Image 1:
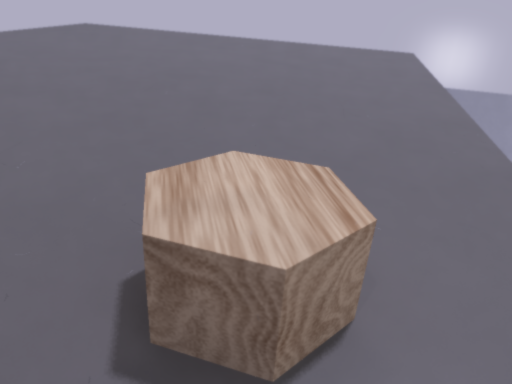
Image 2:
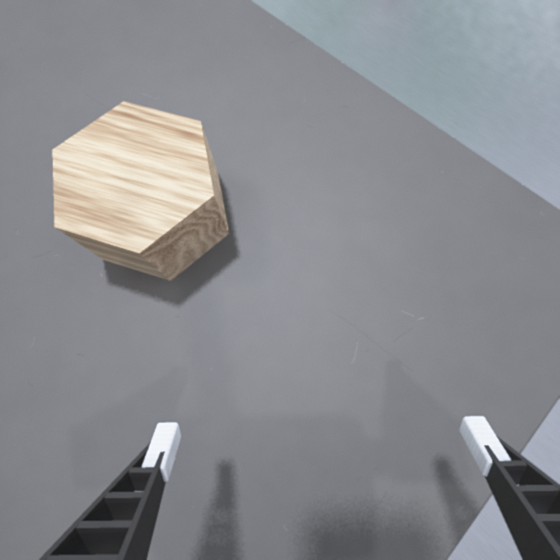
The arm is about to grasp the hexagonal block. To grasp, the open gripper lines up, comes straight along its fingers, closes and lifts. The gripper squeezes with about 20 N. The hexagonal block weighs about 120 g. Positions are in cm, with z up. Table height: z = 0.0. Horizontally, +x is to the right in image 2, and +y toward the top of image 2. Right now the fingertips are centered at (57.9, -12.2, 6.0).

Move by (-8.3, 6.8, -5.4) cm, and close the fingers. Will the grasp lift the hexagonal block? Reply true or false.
false

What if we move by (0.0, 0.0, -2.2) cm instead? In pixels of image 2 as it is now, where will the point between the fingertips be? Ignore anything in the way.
(314, 420)

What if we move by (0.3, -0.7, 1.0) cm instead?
(331, 453)

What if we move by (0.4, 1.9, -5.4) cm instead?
(317, 373)

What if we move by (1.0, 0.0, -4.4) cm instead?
(332, 415)
